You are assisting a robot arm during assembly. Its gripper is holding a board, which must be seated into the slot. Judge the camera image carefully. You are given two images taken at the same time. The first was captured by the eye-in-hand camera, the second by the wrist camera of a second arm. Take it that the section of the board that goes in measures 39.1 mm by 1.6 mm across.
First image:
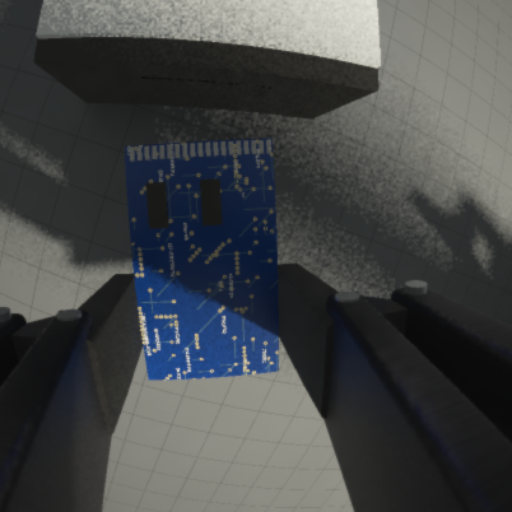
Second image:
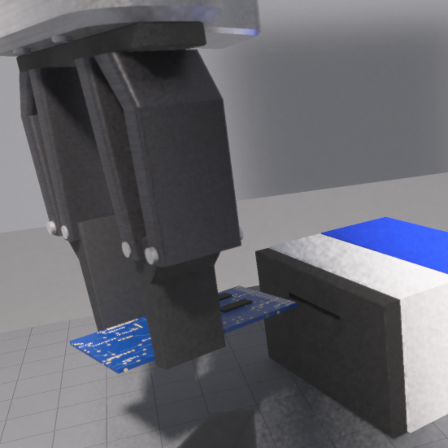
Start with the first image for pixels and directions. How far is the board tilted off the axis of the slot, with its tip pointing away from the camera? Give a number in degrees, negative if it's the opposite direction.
0
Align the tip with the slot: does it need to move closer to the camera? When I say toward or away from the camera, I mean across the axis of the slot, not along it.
No
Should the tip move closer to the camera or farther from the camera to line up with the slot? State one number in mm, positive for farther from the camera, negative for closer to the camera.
+10.0
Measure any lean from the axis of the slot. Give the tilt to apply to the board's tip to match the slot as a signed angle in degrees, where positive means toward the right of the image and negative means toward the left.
+7°
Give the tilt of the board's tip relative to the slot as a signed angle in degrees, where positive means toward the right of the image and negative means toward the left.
-7°
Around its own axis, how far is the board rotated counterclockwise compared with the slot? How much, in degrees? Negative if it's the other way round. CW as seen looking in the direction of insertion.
+3
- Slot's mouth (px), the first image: [207, 81]
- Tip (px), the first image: [198, 141]
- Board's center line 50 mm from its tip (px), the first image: [209, 323]
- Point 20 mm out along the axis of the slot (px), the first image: [202, 147]
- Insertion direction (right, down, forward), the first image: [0.06, -1.00, -0.06]
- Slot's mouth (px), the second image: [313, 306]
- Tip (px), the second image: [267, 295]
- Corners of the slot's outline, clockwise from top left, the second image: [288, 292], [340, 316], [340, 322], [289, 296]
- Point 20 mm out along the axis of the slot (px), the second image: [270, 320]
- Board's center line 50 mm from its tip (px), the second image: [145, 337]
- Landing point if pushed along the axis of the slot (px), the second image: [309, 282]
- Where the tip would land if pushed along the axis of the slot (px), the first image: [203, 71]
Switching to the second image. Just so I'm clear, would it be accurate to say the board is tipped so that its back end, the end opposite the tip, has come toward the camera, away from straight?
Yes
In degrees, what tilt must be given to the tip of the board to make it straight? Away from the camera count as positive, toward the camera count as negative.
-6°
